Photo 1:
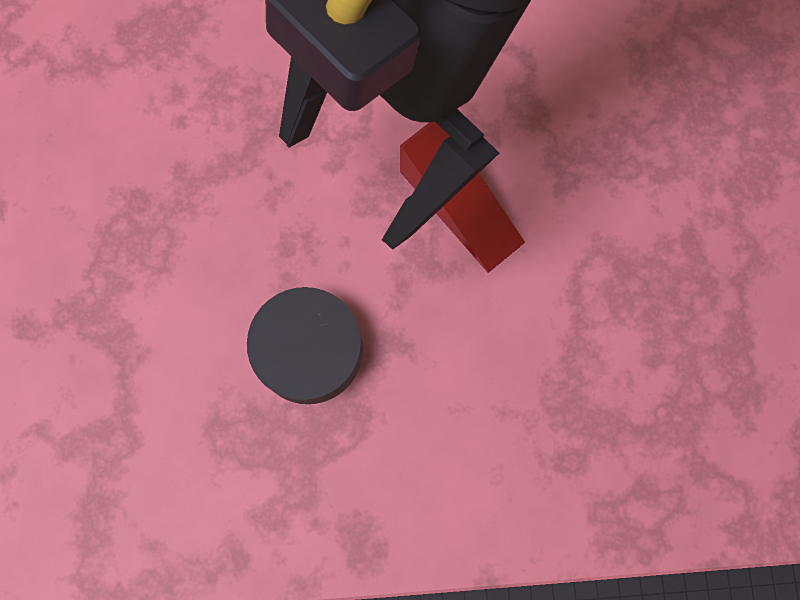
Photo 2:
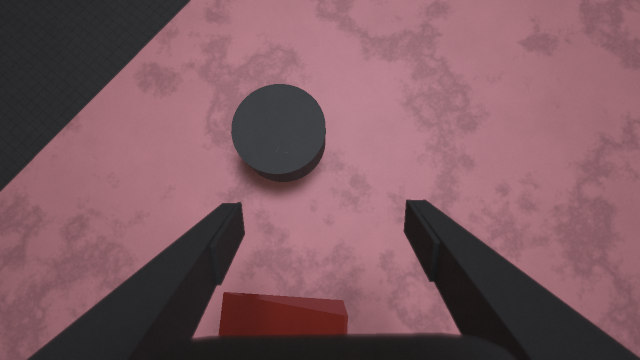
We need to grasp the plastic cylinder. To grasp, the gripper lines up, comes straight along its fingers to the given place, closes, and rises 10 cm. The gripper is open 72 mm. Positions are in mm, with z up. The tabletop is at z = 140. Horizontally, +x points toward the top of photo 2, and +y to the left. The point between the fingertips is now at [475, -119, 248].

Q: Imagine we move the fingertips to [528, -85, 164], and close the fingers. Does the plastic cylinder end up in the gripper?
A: Yes

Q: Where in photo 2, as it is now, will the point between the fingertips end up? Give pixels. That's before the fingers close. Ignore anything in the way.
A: [278, 153]

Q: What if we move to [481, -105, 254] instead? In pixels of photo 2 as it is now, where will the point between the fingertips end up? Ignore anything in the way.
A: [290, 202]

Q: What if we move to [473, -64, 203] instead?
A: [229, 226]

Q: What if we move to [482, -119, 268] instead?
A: [323, 194]

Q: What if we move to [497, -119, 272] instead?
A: [323, 154]
